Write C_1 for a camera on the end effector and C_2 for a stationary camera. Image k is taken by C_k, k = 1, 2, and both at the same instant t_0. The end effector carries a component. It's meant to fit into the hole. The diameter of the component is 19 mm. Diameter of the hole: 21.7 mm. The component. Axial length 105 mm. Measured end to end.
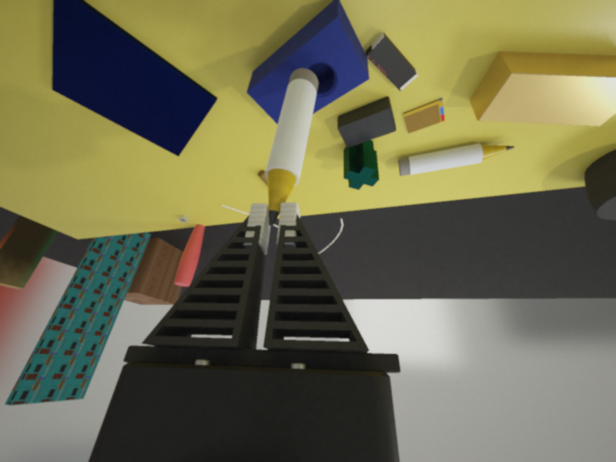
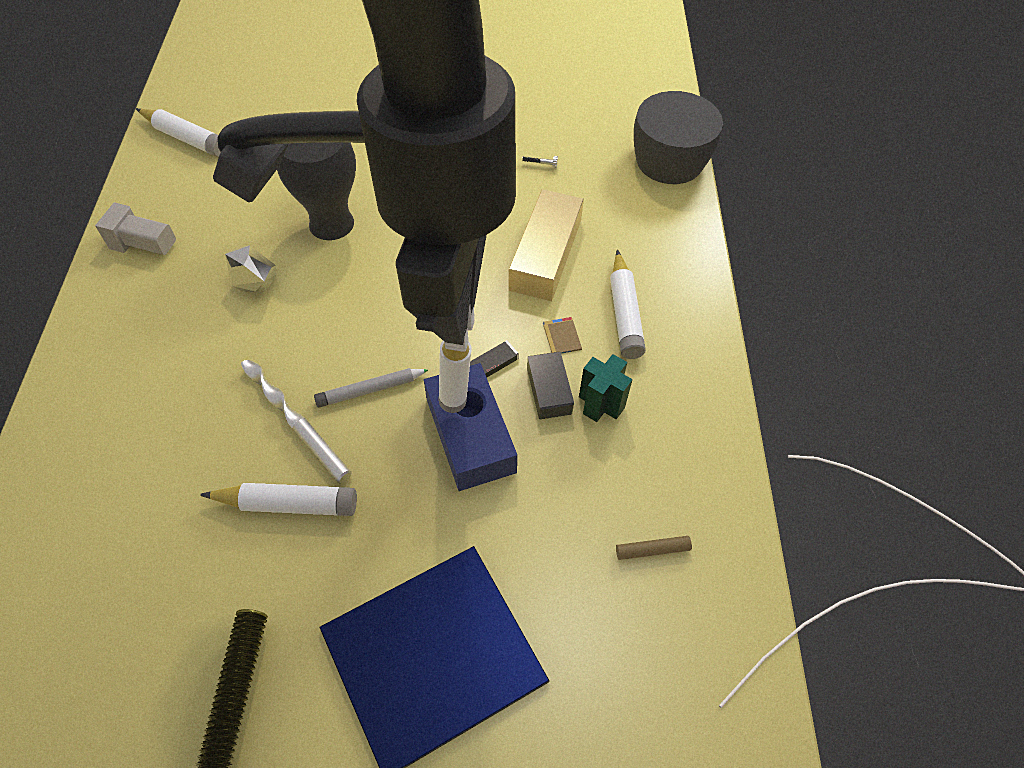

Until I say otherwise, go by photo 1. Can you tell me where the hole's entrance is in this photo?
[319, 80]
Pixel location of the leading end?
[304, 81]
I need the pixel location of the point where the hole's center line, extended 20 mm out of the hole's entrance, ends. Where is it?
[318, 98]
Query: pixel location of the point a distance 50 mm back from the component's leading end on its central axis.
[290, 140]
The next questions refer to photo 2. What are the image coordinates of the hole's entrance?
[468, 402]
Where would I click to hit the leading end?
[452, 400]
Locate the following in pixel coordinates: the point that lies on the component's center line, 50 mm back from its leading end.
[454, 368]
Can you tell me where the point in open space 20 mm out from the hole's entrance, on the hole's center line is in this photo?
[467, 387]
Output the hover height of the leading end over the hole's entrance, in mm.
14 mm
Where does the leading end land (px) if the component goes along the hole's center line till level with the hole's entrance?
[453, 411]
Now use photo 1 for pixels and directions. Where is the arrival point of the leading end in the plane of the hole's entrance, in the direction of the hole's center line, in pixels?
[305, 69]
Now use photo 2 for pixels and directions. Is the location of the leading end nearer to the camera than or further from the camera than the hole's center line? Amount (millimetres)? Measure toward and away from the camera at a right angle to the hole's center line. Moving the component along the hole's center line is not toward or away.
Nearer, 6 mm
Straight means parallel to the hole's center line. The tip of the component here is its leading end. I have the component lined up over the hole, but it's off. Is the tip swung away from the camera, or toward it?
Away from the camera.
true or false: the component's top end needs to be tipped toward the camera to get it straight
false
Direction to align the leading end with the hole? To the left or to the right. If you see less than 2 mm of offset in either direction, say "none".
Right
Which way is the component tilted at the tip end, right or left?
Left
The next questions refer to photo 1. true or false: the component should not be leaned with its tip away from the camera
false
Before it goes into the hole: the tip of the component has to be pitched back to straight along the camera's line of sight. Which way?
Away from the lens
